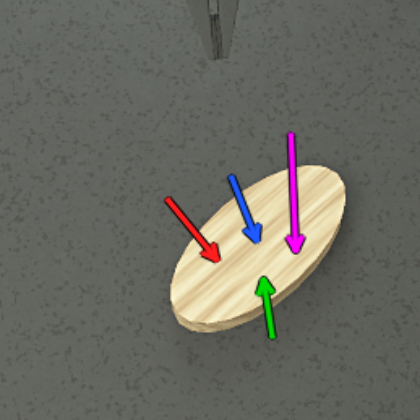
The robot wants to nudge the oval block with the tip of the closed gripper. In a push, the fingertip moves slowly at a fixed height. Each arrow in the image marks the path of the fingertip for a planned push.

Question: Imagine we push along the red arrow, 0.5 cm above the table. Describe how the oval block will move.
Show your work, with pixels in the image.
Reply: The push goes from (167, 199) to (216, 259).
In the image, it goes mostly down.
The center of mass is at (259, 247).
The push's line passes left of the center of mass.
Pushing down, left of the center of mass, turns it counterclockwise.
Answer: It slides, and turns counterclockwise by about 15° (seen from above).
